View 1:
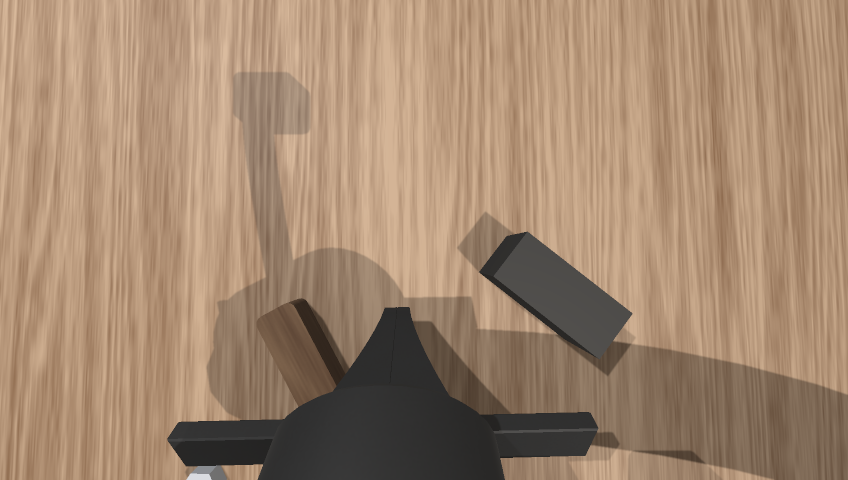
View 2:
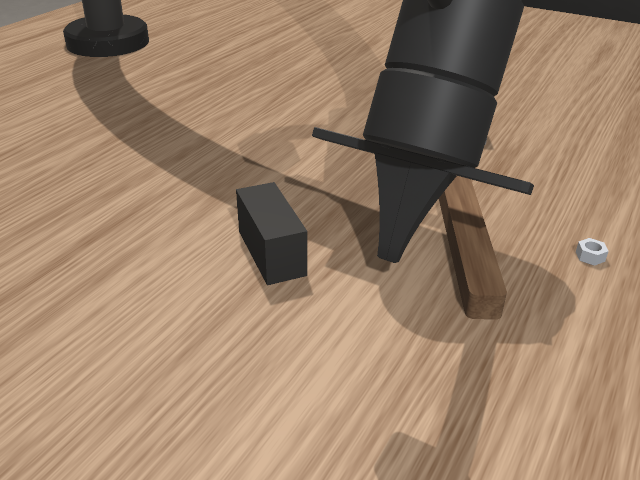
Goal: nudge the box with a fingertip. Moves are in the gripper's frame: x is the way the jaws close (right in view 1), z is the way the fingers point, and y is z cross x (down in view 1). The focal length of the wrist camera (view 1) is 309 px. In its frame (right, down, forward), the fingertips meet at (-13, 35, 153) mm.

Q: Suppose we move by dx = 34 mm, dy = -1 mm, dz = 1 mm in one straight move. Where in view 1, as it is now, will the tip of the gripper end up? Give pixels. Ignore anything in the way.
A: (466, 307)

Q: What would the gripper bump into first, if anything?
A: Nothing
